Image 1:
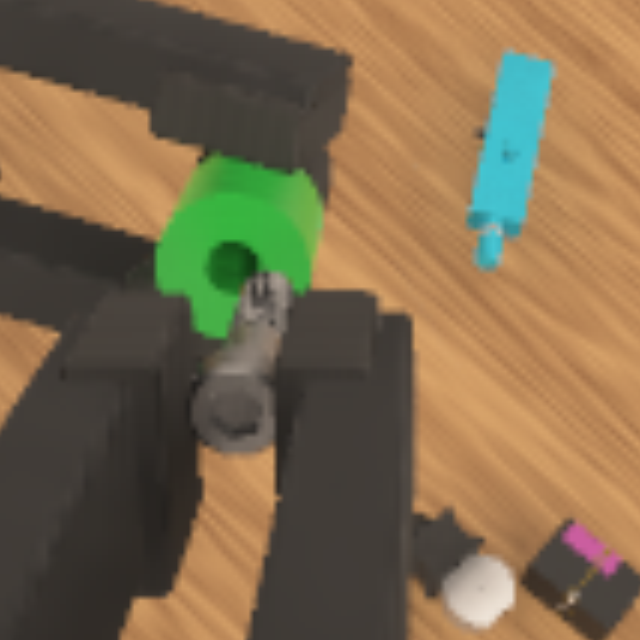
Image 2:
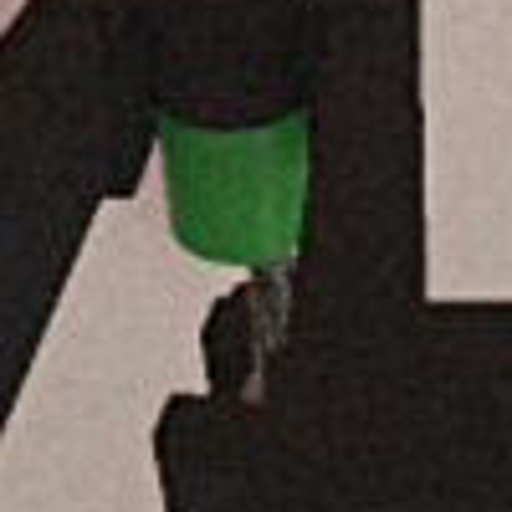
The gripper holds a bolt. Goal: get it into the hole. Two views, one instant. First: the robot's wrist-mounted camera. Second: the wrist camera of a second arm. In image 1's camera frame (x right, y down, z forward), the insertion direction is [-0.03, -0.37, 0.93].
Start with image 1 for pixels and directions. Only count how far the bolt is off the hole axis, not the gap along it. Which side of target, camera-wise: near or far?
Near.
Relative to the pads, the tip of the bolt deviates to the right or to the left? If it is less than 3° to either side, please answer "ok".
ok
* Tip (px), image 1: (269,294)
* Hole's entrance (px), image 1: (233,268)
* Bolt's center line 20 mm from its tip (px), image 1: (243,388)
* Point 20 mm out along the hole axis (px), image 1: (203,352)
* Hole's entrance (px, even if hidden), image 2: (244,211)
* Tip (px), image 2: (269,248)
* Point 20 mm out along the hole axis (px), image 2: (256,358)
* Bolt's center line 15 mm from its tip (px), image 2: (276,352)
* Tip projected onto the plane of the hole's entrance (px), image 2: (265,183)
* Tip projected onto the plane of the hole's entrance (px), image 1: (278,261)
